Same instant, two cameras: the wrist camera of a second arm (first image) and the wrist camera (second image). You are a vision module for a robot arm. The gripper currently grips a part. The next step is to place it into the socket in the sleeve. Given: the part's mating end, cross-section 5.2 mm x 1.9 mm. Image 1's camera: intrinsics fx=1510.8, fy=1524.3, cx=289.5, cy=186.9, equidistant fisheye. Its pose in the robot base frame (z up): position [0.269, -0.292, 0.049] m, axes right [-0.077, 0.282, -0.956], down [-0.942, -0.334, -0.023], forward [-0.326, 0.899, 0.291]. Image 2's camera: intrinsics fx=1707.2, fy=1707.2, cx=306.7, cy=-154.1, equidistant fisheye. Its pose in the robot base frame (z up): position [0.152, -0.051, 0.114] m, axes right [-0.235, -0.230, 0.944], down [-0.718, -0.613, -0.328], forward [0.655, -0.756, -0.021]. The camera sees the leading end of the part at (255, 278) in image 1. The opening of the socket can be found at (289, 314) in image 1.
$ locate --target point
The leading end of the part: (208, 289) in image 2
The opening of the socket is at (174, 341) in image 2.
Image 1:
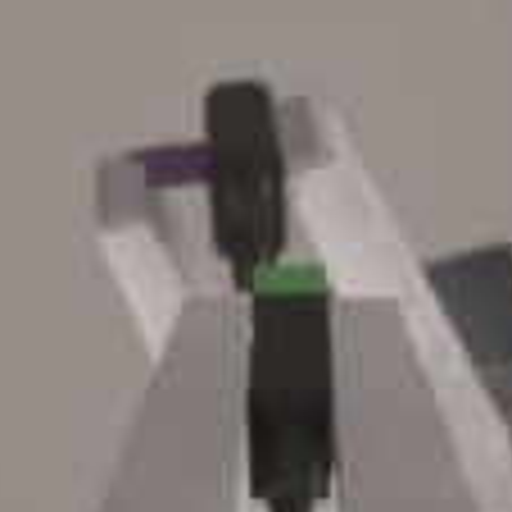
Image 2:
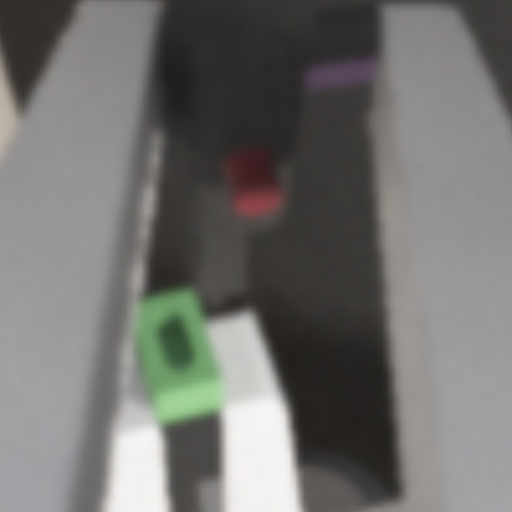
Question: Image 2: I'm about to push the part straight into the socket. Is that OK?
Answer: Not yet. Tilt the part's back end 3° left and 3° toward the camera, pivoting on its tip. Turn it 3° counterclockwise, as seen from its back end. Move the part 0.0029 m left and 0.0010 m toward the camera. Then guide it straight in.
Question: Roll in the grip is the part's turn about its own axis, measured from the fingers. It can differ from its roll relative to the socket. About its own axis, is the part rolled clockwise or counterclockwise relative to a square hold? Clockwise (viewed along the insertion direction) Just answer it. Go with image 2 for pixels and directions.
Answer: counterclockwise
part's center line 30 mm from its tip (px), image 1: (243, 161)
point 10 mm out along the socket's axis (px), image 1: (289, 269)
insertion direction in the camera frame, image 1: [0.00, 0.33, -0.95]
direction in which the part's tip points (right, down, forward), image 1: [0.06, 0.36, -0.93]
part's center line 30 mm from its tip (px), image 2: (230, 62)
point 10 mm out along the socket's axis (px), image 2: (172, 286)
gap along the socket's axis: 0.0074 m
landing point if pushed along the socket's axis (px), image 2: (208, 329)
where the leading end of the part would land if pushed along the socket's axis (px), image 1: (253, 311)
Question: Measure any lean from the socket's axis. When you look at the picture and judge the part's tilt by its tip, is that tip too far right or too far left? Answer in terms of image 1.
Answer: The tip is too far right.
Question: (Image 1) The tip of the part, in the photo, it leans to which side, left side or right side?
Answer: right
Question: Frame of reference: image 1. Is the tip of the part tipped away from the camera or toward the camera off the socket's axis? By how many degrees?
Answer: away, 2°
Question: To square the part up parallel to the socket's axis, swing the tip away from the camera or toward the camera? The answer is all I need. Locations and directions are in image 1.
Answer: toward
